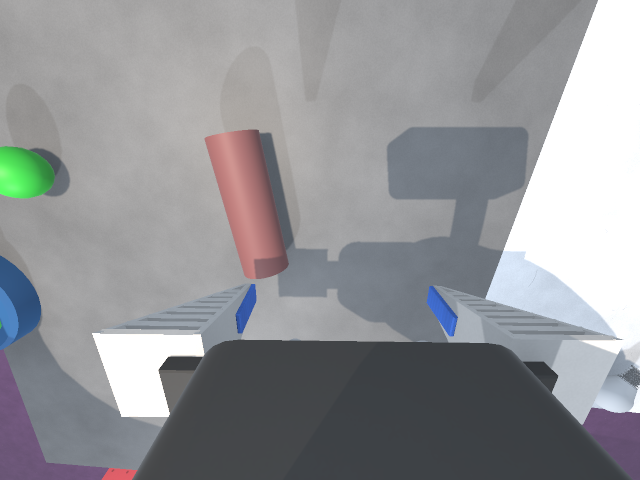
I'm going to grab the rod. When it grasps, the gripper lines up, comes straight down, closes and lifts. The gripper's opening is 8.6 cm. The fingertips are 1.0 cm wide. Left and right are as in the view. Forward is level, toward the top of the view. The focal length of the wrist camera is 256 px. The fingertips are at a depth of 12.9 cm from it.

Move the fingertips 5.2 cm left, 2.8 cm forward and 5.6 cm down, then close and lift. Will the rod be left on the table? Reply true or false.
false
